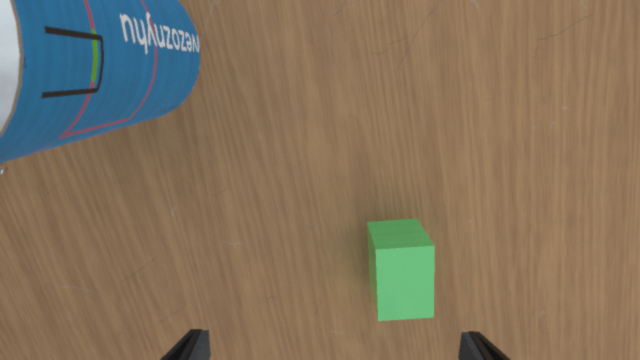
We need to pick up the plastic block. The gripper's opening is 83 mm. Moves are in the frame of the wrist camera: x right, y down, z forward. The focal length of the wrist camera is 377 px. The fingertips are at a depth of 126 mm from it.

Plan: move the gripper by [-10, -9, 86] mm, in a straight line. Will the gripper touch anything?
Yes

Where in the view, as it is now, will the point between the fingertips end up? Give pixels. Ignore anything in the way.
[311, 261]

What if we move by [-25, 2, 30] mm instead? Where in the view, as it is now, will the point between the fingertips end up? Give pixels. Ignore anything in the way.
[270, 316]

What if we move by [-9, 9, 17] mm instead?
[310, 348]

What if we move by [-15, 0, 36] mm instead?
[296, 307]

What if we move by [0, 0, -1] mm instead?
[334, 343]

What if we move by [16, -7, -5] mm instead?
[386, 328]

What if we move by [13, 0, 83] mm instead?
[351, 278]
